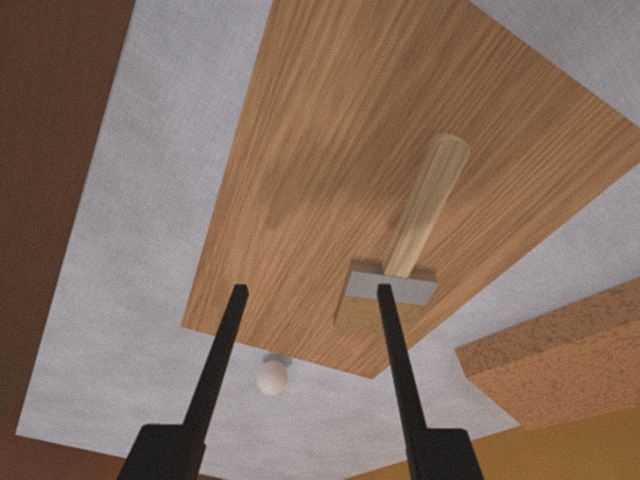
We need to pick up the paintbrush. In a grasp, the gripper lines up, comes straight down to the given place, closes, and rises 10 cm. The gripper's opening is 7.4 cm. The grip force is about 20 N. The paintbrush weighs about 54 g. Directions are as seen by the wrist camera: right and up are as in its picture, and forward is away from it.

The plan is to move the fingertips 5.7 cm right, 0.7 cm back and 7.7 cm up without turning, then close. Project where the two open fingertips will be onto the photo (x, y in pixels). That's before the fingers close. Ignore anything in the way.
(347, 152) and (483, 149)

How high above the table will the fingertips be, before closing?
0.7 cm

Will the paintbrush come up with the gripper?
Yes.
